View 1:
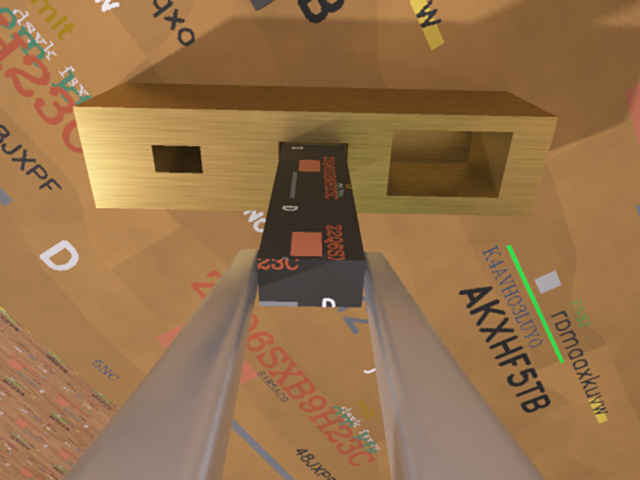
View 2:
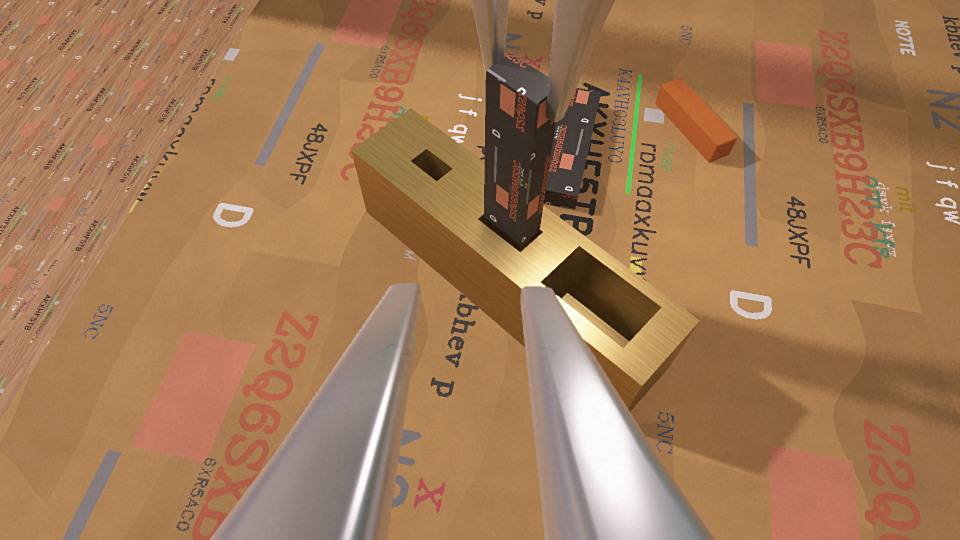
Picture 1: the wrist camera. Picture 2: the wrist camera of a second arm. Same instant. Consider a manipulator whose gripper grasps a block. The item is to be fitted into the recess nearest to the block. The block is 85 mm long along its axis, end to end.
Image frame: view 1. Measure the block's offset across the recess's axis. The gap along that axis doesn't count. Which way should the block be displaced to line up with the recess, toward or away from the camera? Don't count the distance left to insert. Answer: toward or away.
away

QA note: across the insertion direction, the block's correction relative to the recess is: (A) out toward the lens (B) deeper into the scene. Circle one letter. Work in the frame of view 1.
B

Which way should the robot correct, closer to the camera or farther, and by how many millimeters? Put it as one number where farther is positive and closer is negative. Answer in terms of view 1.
+0.9 mm
